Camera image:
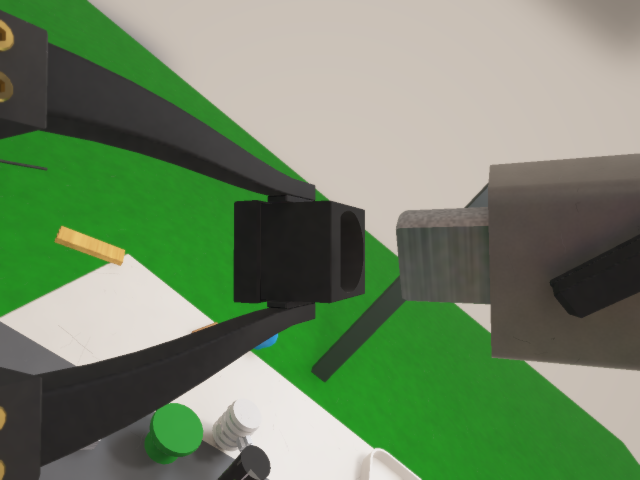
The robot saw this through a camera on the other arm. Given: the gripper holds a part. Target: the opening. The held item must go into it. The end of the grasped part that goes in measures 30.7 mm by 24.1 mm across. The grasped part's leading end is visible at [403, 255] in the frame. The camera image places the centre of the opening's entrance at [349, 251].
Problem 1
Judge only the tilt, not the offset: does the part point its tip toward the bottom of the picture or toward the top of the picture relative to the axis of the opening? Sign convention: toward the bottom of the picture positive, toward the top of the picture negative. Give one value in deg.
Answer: 0
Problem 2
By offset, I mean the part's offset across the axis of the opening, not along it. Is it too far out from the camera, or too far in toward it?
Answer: Too far in toward the camera, 8 mm.
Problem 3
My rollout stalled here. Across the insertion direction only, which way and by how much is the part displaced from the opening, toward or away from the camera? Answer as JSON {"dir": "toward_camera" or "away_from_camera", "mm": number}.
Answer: {"dir": "toward_camera", "mm": 8}
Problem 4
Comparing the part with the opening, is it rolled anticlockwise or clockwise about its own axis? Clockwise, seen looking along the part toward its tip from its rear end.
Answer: Anticlockwise
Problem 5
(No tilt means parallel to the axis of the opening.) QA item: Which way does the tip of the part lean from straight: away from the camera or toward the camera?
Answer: The tip leans 2° toward the camera.
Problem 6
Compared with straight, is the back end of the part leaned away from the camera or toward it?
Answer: Away from the camera
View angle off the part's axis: 78°
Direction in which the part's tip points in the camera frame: [-0.92, 0.01, 0.39]
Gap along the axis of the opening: 23 mm
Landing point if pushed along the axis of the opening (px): [342, 255]
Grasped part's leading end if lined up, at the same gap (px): [409, 251]
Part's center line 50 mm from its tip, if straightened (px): [574, 255]
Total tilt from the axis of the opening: 2°
